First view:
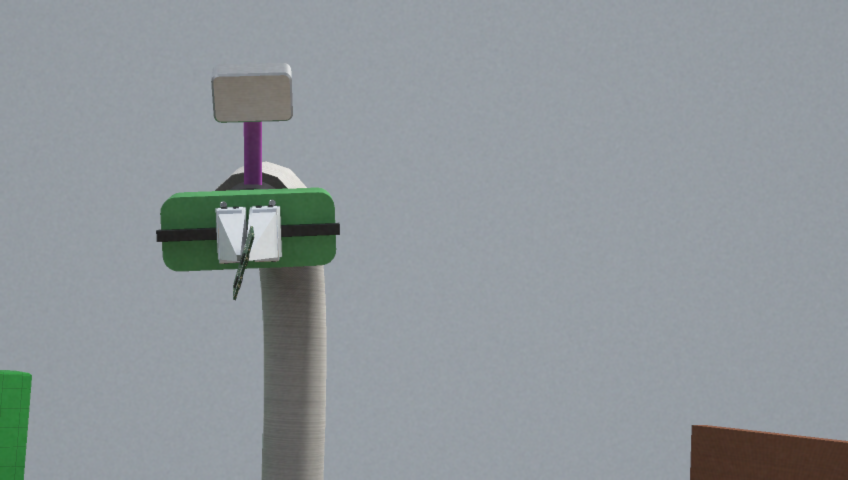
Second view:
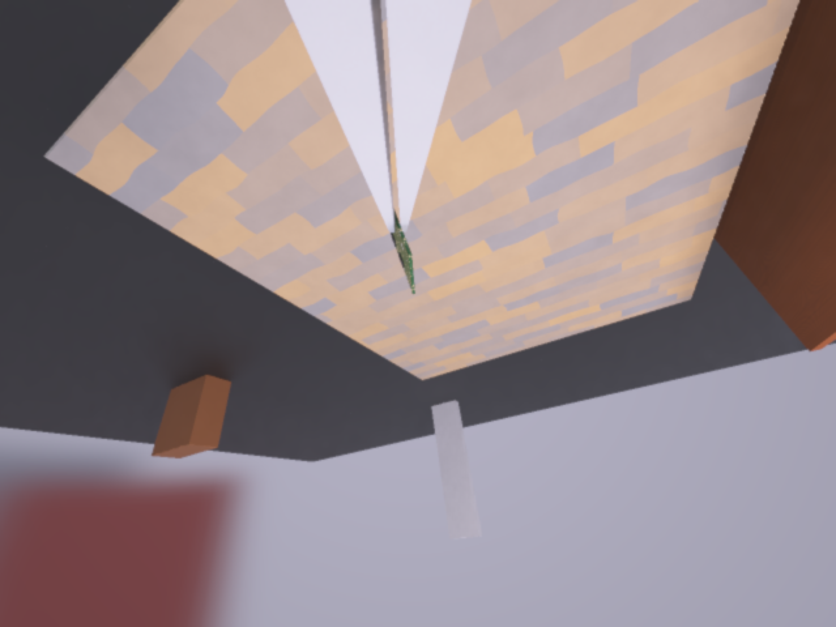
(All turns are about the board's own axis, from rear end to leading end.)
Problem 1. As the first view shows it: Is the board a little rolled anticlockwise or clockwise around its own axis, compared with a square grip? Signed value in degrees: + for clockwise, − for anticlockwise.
19
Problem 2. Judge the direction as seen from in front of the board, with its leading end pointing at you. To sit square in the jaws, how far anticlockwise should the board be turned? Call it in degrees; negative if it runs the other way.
19
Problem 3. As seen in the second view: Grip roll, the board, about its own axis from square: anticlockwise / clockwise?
anticlockwise
